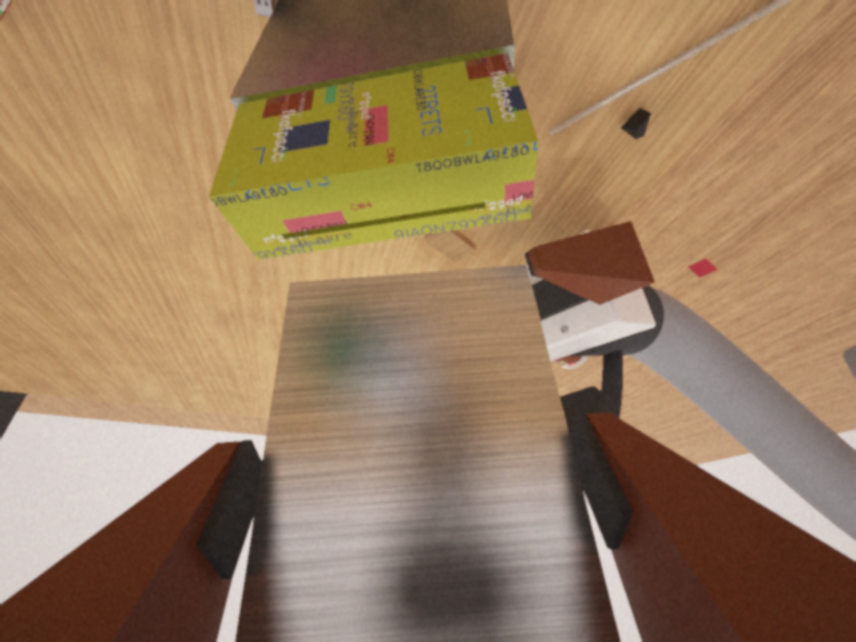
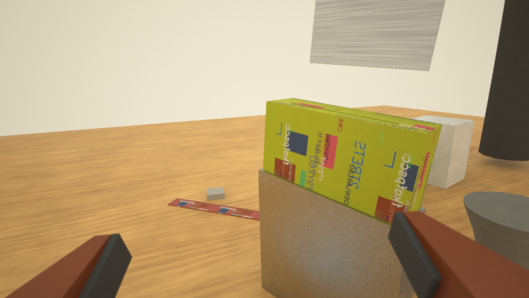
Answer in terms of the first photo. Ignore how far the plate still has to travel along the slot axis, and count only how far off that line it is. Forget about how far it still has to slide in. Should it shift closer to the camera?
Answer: No

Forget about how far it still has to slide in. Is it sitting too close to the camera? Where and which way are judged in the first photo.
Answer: Yes

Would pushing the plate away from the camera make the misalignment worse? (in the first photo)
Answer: No

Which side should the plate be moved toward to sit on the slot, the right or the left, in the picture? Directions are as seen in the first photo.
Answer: left

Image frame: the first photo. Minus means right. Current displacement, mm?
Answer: -7.4 mm

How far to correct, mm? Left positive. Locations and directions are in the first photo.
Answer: 7.4 mm

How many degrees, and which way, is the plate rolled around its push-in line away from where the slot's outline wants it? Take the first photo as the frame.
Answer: 6° clockwise.
